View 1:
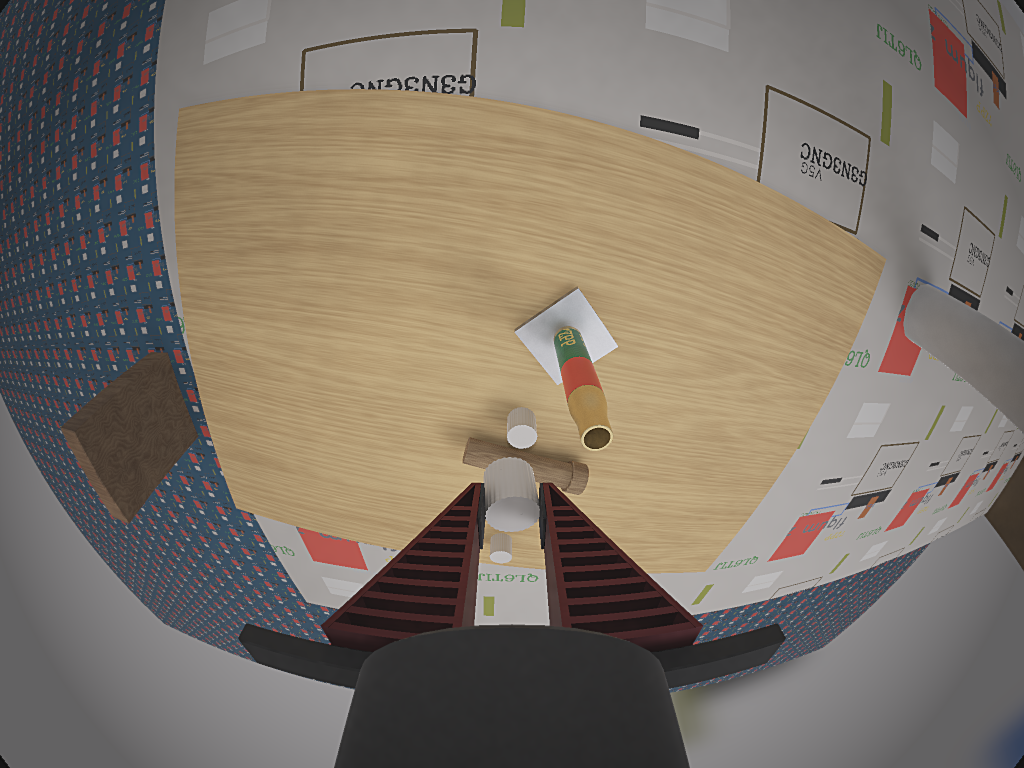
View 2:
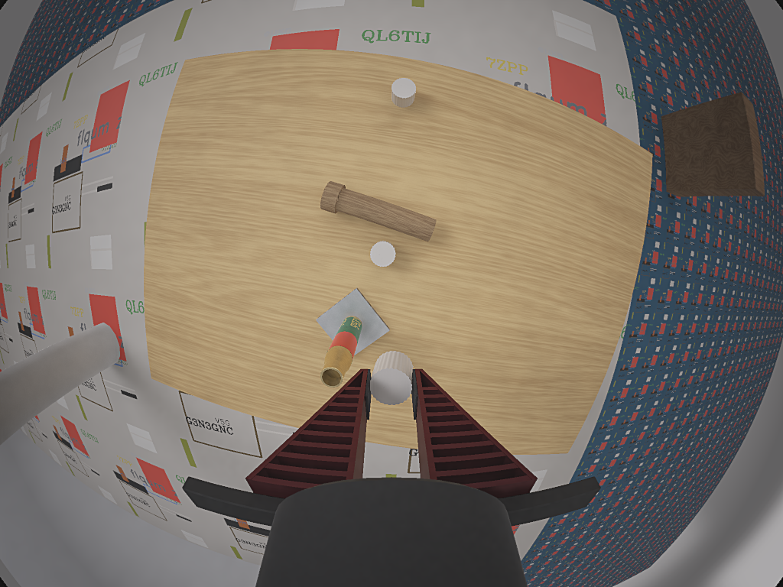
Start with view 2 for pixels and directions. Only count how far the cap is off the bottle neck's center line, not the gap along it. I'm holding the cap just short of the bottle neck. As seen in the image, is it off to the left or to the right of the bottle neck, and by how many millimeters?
To the right, 31.4 mm
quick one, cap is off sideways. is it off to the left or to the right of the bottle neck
to the right
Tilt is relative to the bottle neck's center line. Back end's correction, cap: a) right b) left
a
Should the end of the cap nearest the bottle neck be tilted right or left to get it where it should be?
left
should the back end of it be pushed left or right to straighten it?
right
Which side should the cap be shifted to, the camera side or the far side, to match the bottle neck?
The far side, 18.1 mm.
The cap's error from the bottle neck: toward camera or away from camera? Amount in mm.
Toward camera, 18.1 mm.
